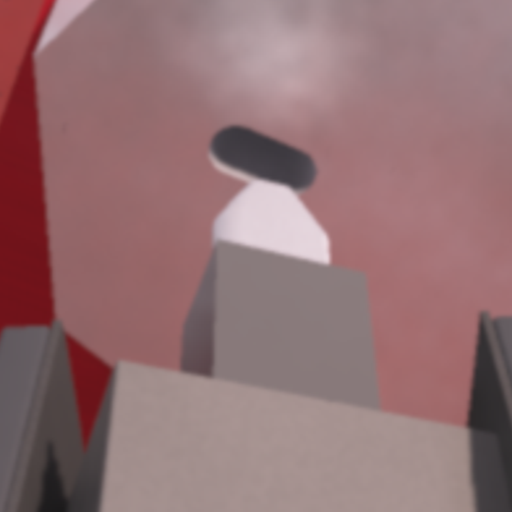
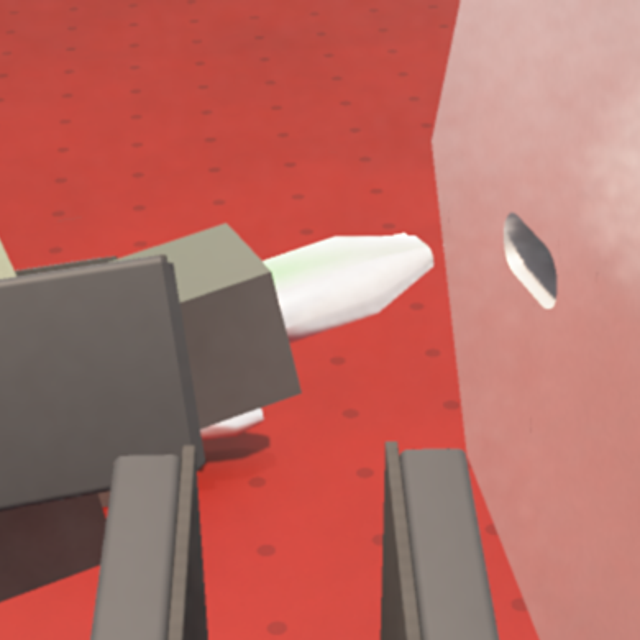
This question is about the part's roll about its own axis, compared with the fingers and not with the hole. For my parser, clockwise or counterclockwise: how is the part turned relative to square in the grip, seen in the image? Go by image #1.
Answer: clockwise
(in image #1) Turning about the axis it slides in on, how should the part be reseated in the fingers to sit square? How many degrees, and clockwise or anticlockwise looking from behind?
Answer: 19 degrees anticlockwise
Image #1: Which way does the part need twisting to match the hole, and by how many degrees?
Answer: Clockwise, 7°
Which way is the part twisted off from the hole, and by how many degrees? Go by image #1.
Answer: Counterclockwise, 7°
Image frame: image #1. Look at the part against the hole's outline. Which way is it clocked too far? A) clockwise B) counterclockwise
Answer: B
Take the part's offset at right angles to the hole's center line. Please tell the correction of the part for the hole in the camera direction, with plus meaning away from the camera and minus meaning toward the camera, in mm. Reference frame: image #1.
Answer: +3 mm
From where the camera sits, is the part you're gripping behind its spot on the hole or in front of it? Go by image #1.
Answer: In front
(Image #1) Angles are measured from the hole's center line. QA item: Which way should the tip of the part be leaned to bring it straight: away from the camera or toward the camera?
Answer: The tip should be leaned 10° away from the camera.
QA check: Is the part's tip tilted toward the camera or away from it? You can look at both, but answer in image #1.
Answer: The tip is tilted 10° toward the camera.
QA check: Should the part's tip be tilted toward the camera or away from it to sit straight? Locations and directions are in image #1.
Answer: The tip should be tilted 10° away from the camera.
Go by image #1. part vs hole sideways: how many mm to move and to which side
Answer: 1 mm, left
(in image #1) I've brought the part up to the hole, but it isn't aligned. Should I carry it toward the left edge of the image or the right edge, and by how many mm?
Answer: The left edge, 1 mm
